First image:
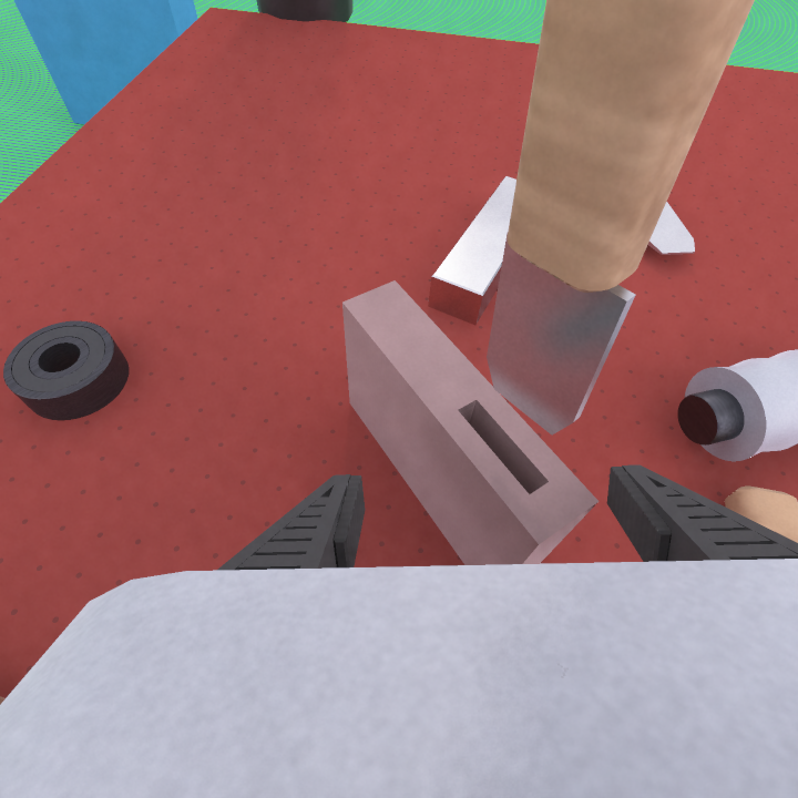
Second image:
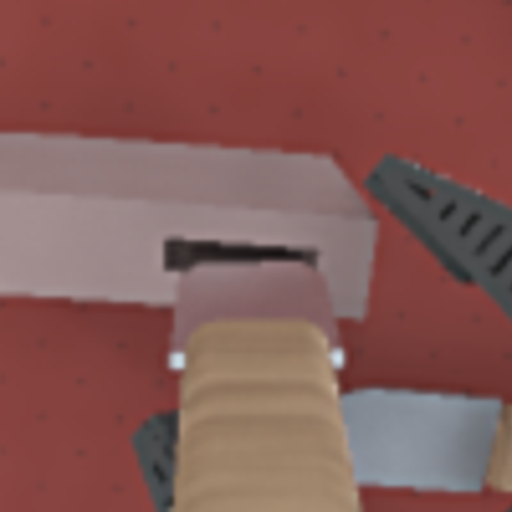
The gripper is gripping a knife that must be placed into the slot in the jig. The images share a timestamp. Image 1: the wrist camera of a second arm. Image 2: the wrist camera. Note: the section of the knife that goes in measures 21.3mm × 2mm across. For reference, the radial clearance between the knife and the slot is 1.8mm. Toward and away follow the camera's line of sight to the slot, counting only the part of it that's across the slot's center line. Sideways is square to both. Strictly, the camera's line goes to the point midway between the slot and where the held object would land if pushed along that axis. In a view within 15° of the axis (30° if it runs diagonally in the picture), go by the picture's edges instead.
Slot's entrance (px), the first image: (501, 444)
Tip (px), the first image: (523, 410)
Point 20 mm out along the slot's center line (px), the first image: (523, 392)
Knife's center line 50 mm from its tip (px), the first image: (593, 171)
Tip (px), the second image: (250, 265)
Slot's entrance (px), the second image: (241, 260)
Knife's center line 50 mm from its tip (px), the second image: (259, 405)
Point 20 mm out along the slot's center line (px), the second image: (254, 299)
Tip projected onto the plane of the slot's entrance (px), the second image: (243, 244)
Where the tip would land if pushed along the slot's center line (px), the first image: (510, 438)
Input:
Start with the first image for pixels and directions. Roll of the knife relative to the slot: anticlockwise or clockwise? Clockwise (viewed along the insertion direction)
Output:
Anticlockwise
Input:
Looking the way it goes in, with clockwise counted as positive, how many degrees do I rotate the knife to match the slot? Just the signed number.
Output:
+7
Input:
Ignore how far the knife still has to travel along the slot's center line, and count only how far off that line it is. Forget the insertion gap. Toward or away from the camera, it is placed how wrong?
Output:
Too far away from the camera
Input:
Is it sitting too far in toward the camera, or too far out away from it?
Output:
Too far out away from it
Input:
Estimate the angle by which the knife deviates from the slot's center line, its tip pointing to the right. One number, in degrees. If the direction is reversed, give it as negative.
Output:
5
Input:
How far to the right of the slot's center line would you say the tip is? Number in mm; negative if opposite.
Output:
1.3
